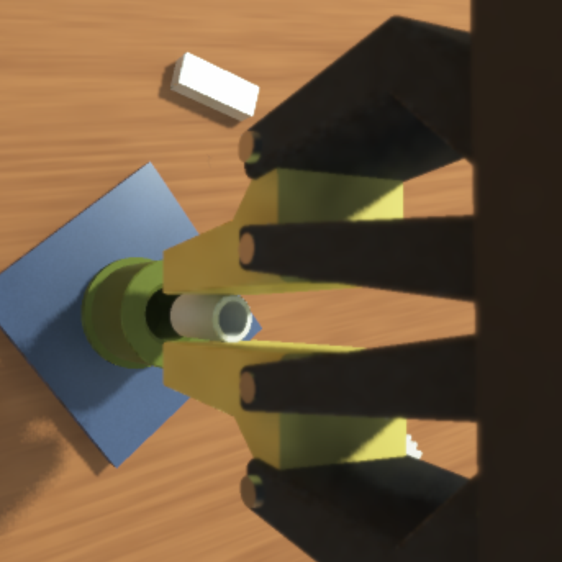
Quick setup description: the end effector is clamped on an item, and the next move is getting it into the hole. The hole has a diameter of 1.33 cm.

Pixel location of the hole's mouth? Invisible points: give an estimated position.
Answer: (172, 313)

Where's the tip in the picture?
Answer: (189, 315)

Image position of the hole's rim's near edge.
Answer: (147, 313)

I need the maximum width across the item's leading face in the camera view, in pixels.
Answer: 44 px

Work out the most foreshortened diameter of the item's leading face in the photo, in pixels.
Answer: 36 px

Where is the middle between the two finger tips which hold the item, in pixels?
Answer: (212, 317)

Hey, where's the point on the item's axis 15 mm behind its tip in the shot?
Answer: (229, 318)

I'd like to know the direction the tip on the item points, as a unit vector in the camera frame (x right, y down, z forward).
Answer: [-0.52, -0.03, 0.85]

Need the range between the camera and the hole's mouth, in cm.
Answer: 14.8 cm

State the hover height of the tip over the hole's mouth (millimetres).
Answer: 8.3 mm

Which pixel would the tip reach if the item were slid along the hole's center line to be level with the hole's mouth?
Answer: (173, 314)

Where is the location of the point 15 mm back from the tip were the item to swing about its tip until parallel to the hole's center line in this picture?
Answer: (222, 316)

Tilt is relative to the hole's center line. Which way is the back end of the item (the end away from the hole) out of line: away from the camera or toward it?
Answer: Away from the camera

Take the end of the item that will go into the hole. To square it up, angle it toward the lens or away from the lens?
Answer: Away from the lens

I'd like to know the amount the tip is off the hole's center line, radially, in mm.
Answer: 0.3 mm
